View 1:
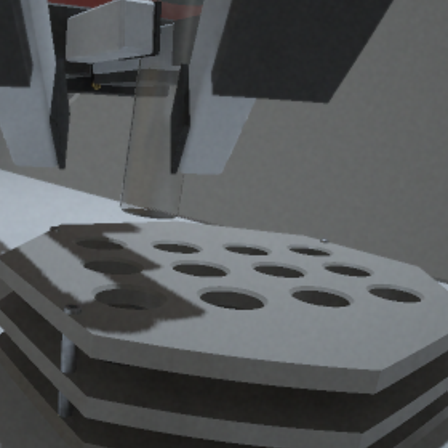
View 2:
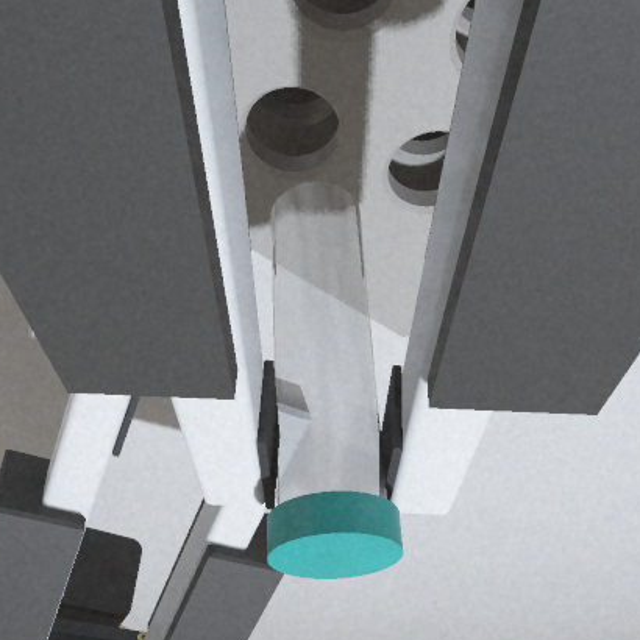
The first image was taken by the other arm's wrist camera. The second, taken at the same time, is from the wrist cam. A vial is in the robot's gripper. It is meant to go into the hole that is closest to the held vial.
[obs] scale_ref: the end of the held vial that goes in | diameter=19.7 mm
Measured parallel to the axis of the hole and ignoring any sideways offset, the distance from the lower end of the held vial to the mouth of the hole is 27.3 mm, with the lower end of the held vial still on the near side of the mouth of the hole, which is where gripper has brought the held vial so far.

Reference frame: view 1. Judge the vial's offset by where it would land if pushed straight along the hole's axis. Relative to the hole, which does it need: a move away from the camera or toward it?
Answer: toward
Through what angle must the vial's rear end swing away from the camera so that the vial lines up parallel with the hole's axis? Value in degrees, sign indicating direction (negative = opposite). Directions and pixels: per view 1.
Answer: -1
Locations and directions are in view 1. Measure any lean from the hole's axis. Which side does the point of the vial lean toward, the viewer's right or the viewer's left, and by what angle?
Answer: The viewer's left, 3°
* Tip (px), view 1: (148, 213)
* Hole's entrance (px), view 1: (129, 295)
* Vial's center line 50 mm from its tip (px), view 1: (169, 61)
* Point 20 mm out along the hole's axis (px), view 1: (135, 237)
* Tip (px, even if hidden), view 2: (315, 214)
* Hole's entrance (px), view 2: (292, 136)
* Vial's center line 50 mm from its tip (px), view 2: (326, 410)
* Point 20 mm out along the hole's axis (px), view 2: (291, 197)
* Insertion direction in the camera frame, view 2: [0.00, -0.91, 0.41]
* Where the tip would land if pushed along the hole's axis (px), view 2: (315, 128)
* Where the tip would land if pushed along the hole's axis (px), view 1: (140, 292)
